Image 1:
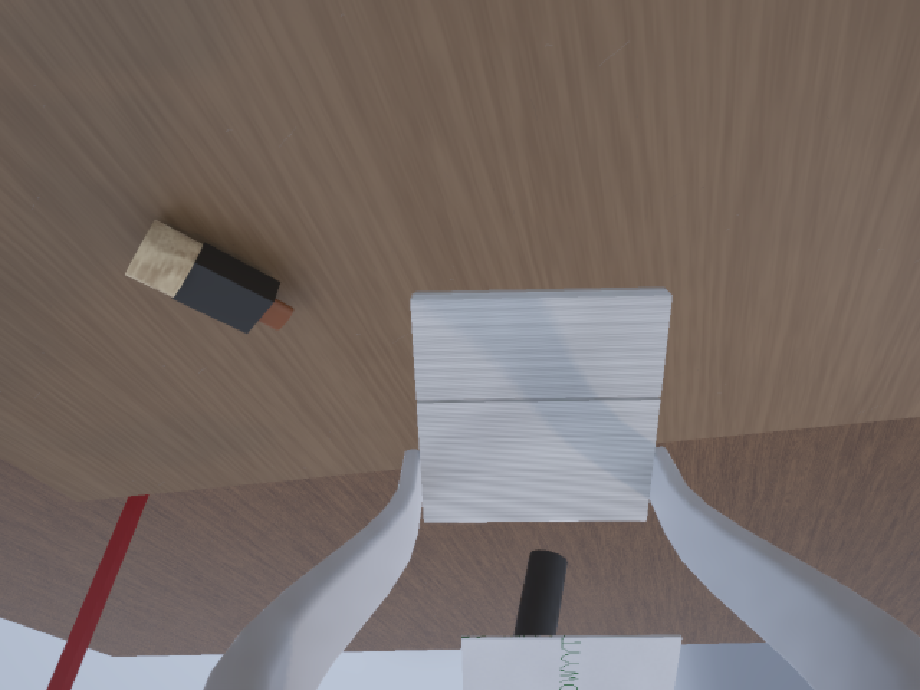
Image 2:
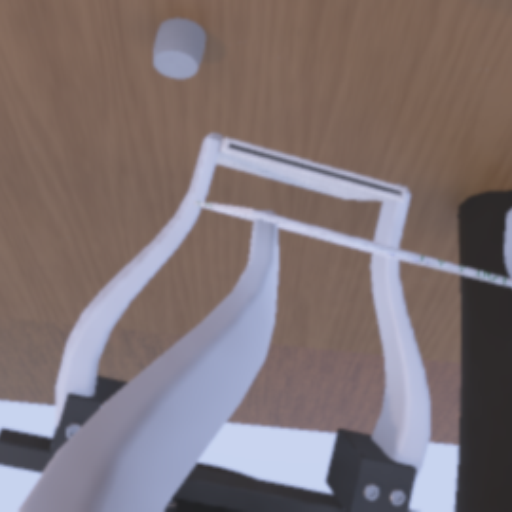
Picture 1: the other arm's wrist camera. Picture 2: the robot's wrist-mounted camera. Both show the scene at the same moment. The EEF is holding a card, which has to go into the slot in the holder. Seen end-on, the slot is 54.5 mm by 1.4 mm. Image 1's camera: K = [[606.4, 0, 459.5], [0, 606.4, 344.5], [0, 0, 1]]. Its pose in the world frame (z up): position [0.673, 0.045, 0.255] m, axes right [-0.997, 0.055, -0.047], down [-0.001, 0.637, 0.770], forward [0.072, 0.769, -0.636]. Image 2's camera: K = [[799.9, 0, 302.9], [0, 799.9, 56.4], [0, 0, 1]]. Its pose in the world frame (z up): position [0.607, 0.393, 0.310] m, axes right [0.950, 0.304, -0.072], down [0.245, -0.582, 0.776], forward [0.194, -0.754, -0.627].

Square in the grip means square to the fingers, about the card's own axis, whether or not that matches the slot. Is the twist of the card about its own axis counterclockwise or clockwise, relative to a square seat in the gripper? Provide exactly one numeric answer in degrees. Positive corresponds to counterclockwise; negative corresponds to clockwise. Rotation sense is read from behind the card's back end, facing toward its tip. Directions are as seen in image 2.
-15.9

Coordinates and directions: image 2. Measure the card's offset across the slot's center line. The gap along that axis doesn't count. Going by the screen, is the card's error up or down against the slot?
The error is down on the screen.

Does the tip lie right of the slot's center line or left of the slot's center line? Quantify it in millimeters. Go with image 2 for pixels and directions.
left, 12.3 mm
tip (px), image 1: (570, 636)
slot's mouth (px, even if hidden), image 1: (533, 517)
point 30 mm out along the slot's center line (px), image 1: (531, 604)
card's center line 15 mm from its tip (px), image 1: (568, 679)
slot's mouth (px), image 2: (317, 170)
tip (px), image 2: (292, 229)
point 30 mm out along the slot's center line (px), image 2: (346, 167)
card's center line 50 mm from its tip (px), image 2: (347, 241)
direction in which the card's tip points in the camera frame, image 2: [-0.24, 0.16, 0.96]
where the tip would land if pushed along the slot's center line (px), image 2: (276, 225)
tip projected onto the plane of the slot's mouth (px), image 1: (575, 569)

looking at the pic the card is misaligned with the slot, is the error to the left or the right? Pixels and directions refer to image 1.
to the right

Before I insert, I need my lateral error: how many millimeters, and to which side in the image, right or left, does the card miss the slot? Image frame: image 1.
10.5 mm, right
